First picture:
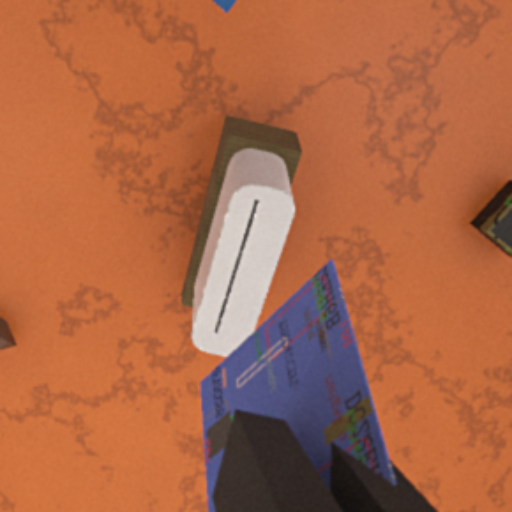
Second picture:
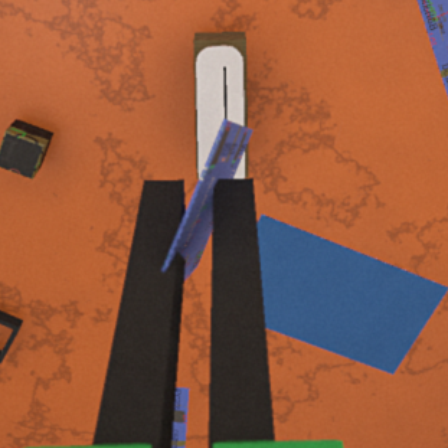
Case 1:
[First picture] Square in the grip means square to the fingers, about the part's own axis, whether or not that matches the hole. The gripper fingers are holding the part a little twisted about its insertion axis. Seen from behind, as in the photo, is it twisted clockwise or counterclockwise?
Clockwise

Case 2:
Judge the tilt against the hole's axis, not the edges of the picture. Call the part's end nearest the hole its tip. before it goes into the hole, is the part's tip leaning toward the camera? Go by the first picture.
yes

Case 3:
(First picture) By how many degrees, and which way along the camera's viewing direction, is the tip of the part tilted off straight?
11° toward the camera

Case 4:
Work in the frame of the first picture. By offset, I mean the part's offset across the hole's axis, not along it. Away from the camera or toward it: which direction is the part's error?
Toward the camera.

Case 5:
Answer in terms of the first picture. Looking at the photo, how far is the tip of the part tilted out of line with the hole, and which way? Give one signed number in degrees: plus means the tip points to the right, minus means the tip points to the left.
-3°

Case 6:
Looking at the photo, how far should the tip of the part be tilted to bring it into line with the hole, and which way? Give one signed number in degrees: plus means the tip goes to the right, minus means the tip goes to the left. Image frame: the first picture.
3°

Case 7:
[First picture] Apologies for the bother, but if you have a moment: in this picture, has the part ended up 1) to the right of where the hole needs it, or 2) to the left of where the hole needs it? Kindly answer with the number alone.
1

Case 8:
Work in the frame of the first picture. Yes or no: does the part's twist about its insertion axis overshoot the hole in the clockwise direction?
Yes
